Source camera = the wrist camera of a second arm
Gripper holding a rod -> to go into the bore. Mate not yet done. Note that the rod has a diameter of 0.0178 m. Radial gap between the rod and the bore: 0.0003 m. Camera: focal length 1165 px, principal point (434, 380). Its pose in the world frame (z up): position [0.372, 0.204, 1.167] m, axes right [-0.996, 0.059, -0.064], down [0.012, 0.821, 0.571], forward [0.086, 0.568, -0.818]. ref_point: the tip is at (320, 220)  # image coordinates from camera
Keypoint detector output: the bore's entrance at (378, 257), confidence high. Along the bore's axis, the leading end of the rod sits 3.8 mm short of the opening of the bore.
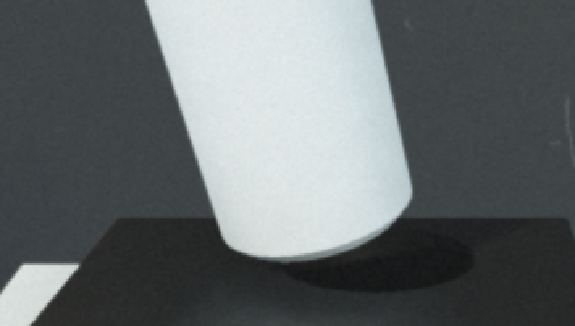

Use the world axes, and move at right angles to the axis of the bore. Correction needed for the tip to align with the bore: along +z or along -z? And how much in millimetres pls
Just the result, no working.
0.9 mm -z

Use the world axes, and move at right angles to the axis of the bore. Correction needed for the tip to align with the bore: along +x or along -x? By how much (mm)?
5.2 mm -x

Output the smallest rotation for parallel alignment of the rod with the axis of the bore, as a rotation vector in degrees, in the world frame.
[9, 1, -10]

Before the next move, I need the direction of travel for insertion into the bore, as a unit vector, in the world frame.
[0.05, 0.98, 0.17]

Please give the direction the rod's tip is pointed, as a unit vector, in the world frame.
[-0.13, 0.99, 0.01]

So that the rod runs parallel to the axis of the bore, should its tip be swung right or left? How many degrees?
11.4 deg left

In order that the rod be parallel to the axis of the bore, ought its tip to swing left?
Yes

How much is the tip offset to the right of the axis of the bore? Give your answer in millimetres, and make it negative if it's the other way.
-5.3

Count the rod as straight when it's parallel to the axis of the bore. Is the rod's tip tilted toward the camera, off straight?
No.

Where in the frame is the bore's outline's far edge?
(375, 228)

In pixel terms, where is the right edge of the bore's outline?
(475, 255)

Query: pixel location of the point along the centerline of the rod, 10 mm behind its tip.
(292, 118)

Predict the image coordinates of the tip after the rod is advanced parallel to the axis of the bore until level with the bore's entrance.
(321, 259)

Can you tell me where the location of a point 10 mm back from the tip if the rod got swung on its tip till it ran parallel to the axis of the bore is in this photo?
(315, 111)
